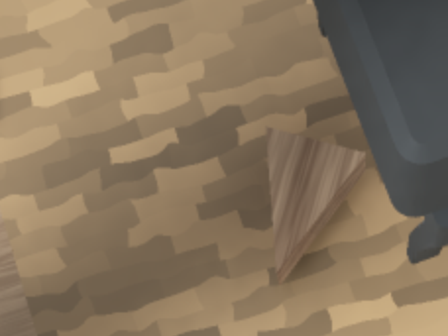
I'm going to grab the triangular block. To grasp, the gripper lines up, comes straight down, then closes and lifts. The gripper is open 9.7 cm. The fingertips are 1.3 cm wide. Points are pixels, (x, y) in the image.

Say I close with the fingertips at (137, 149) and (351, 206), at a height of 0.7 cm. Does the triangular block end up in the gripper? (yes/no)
yes
